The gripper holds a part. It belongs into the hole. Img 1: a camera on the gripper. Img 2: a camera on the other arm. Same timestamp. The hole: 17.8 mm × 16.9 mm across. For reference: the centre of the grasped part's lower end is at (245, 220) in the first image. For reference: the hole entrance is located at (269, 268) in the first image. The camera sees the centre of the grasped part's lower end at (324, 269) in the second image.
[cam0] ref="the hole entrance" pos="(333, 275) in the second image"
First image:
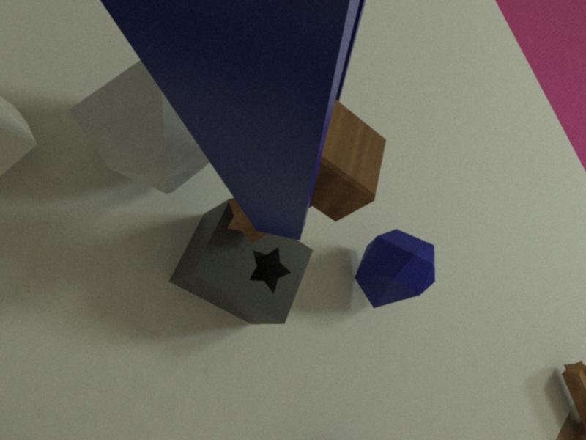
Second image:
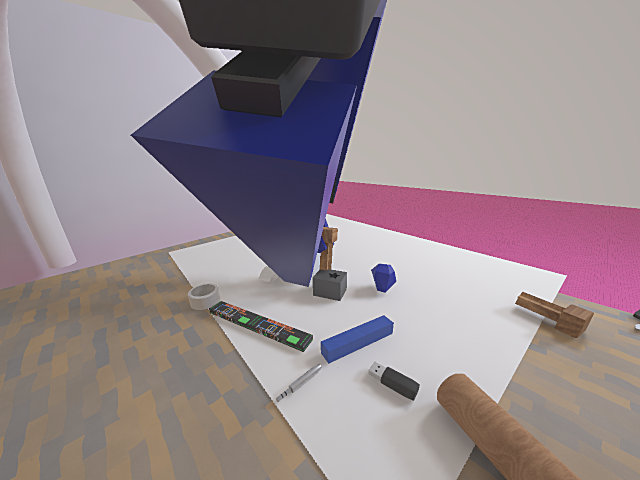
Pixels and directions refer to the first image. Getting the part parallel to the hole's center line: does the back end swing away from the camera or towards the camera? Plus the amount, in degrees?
Towards, 8°

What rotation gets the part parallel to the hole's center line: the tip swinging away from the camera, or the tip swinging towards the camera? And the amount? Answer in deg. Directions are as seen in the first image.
Away, 8°

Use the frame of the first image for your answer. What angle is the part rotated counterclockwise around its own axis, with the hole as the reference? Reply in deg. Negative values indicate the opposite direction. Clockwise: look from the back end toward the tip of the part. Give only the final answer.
0

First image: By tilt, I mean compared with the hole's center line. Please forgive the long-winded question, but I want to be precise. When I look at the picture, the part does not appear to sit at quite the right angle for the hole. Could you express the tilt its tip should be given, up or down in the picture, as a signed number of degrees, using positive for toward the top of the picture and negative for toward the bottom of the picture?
+8°

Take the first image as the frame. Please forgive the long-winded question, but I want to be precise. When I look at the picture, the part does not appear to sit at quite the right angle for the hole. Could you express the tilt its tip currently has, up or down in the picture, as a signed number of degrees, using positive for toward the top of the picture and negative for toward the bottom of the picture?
-8°

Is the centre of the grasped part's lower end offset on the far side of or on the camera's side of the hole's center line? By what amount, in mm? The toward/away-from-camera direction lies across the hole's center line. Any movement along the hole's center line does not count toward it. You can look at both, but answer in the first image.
Camera's side, 3.9 mm

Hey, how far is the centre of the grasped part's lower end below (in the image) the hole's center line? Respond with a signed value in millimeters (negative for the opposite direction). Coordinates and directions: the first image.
-19.3

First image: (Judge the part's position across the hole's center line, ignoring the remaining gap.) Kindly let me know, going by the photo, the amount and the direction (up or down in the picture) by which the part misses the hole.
Up, 19.3 mm
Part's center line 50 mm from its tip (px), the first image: (334, 156)
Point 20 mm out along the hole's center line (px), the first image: (297, 262)
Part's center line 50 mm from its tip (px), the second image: (327, 233)
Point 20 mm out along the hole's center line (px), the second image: (333, 262)
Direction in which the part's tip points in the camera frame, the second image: [-0.05, 0.98, 0.22]
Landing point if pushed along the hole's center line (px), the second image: (324, 270)
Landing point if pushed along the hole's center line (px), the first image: (243, 221)

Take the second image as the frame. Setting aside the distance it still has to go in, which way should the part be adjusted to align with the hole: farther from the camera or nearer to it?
Nearer

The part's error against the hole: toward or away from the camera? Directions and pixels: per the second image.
Away
